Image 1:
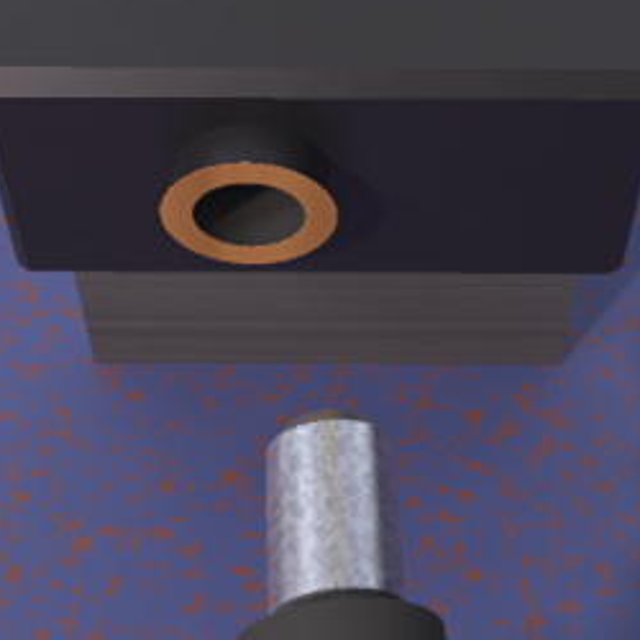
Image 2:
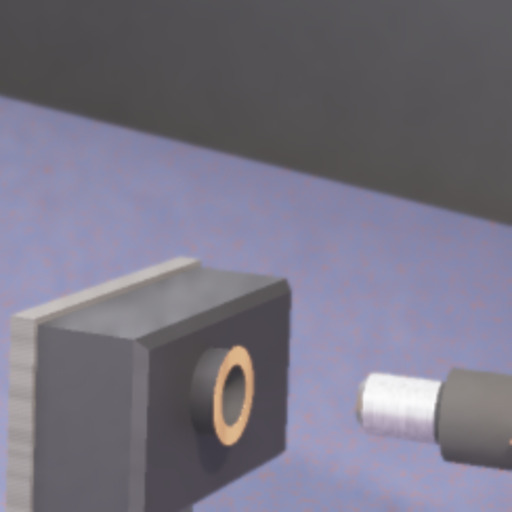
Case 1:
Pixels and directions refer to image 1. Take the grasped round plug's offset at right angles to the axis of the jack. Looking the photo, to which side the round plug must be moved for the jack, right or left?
Left

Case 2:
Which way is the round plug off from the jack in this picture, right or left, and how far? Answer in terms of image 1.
Right, 7.4 mm

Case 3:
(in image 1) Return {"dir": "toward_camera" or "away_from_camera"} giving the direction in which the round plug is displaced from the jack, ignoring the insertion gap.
{"dir": "toward_camera"}

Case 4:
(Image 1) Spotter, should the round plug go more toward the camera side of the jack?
No

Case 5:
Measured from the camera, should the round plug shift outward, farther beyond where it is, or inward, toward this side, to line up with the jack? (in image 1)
Outward

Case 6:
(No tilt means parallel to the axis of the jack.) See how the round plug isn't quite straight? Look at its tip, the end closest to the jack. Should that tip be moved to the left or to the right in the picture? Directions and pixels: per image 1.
Right

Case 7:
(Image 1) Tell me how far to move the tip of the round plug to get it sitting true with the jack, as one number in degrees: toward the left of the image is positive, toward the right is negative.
-4°
